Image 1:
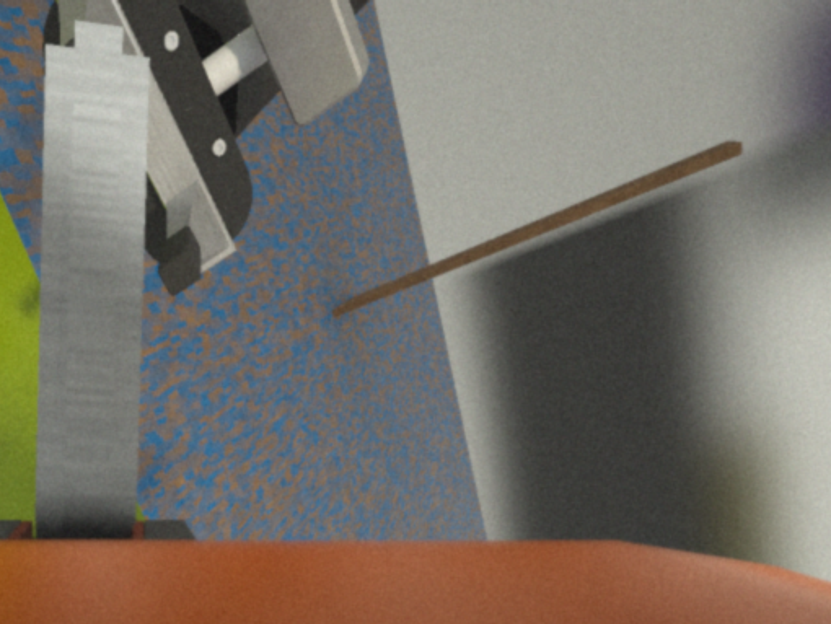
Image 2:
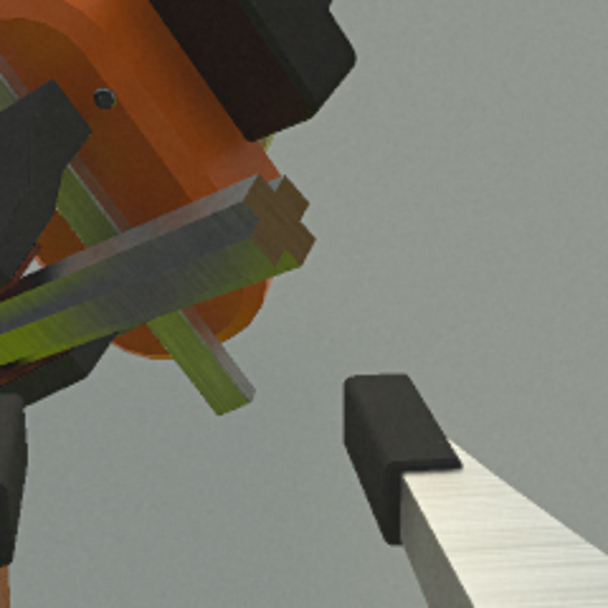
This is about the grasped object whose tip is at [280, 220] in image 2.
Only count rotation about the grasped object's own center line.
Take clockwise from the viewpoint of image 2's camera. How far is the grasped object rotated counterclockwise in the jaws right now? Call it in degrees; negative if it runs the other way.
6

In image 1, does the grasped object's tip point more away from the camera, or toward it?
away

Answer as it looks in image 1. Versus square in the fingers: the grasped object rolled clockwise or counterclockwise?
clockwise
